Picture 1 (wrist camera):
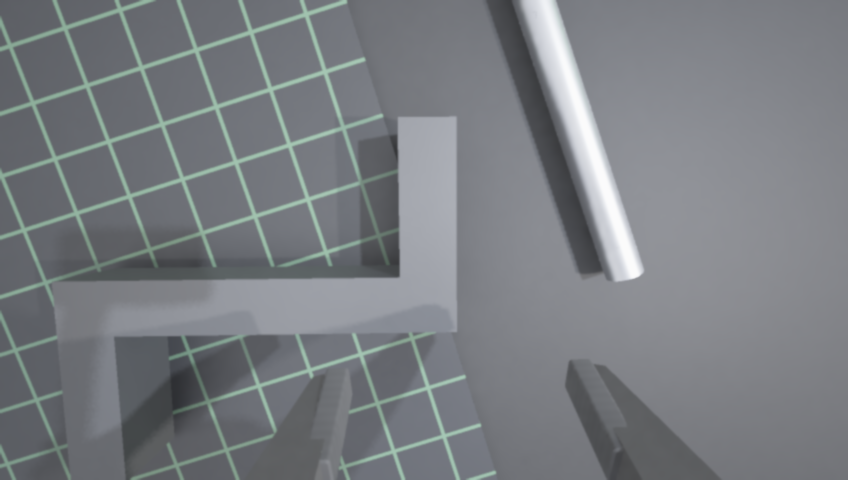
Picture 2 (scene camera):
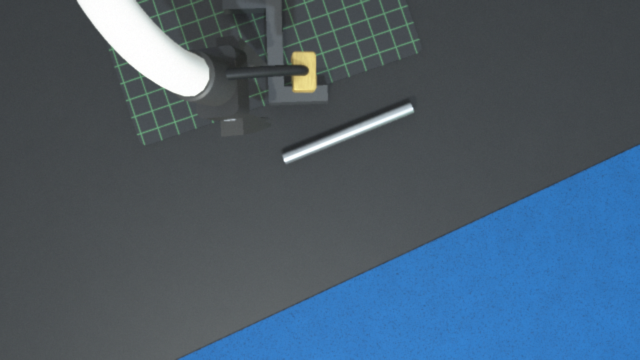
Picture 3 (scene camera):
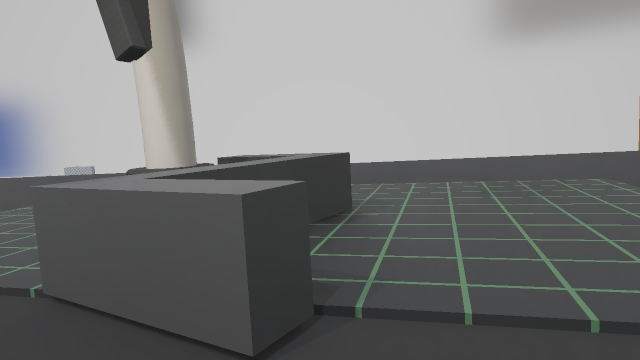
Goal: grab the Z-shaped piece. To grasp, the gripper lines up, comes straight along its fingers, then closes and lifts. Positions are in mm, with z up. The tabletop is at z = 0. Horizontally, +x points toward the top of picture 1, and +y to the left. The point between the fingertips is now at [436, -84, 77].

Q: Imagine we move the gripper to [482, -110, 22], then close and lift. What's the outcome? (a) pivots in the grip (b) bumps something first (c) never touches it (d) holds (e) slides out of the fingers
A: b

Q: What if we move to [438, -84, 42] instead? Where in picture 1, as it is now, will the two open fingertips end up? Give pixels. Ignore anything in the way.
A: [366, 336] and [532, 330]

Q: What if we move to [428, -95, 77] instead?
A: [387, 405] and [600, 397]

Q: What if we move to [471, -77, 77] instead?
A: [322, 265] and [544, 257]
